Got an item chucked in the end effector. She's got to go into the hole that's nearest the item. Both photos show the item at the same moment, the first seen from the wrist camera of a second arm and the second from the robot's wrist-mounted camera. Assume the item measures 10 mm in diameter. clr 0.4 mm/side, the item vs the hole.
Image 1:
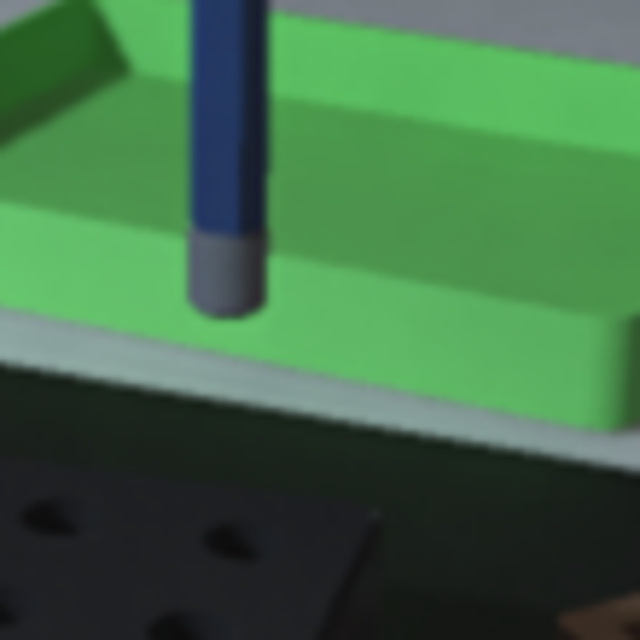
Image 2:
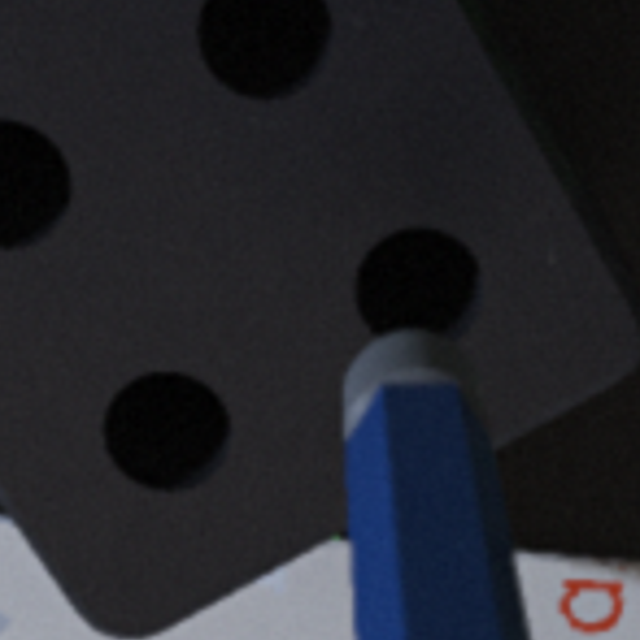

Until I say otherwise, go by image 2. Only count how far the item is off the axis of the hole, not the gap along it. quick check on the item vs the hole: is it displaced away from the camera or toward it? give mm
toward the camera, 1.6 mm
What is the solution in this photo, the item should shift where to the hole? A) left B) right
B
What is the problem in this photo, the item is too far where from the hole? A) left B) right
A
